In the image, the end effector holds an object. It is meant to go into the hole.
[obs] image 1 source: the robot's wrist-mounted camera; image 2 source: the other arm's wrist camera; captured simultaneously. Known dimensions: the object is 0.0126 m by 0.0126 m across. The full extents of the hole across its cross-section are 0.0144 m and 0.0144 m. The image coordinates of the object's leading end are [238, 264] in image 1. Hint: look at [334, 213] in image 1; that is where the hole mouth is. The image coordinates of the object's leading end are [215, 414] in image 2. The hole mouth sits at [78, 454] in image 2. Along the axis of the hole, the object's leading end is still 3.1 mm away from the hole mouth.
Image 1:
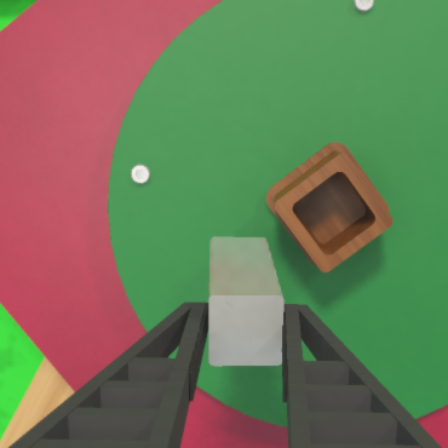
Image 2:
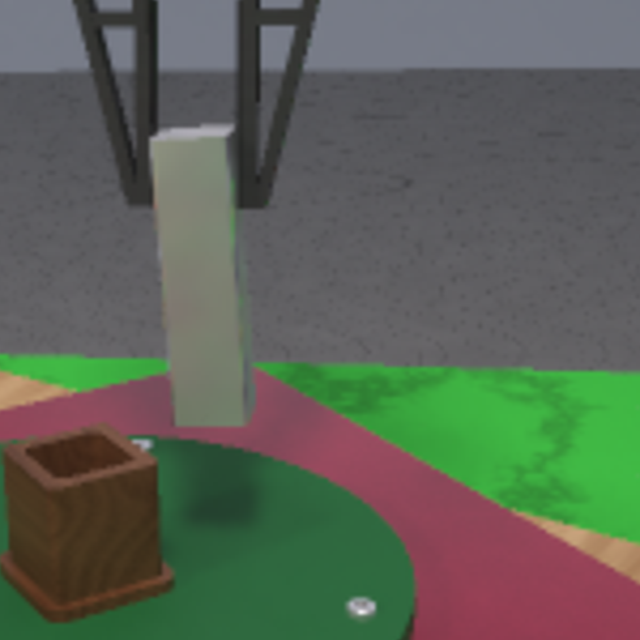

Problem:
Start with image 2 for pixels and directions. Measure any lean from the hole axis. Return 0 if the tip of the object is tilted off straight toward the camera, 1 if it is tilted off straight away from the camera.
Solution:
0

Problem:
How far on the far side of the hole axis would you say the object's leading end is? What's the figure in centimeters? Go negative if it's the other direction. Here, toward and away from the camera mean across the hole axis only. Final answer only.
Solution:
0.74

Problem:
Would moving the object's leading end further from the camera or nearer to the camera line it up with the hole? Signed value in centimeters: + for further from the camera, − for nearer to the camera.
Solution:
-0.74

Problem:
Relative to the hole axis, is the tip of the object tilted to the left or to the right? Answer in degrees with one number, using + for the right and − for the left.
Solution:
3.0

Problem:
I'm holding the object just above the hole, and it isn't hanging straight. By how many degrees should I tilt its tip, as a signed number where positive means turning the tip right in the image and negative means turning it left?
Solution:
-3.0°

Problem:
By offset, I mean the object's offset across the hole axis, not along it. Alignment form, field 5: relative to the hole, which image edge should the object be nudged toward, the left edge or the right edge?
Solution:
Left edge

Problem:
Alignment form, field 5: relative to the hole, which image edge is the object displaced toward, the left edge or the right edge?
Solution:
Right edge
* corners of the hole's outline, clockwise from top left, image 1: [289, 207], [341, 168], [378, 220], [326, 258]
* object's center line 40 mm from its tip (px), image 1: [244, 318]
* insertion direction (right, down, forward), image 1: [-0.01, -0.22, 0.98]
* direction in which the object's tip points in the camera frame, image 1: [-0.07, -0.29, 0.95]
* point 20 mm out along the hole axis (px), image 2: [72, 340]
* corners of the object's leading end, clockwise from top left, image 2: [184, 404], [256, 402], [248, 425], [172, 427]
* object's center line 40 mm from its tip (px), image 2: [196, 178]
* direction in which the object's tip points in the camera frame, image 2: [0.09, 0.95, 0.28]
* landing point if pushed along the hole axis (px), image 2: [215, 431]
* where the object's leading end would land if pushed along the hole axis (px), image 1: [238, 262]

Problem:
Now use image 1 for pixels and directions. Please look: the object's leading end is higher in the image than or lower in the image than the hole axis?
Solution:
lower

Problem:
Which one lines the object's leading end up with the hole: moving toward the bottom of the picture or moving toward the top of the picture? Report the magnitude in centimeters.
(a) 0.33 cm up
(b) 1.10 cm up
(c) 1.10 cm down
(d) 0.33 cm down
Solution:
b

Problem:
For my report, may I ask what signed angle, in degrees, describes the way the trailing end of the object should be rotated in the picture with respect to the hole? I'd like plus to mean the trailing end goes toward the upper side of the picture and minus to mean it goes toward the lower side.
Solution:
+4.5°

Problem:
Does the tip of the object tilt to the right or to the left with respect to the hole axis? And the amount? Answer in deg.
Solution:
left, 3.7°
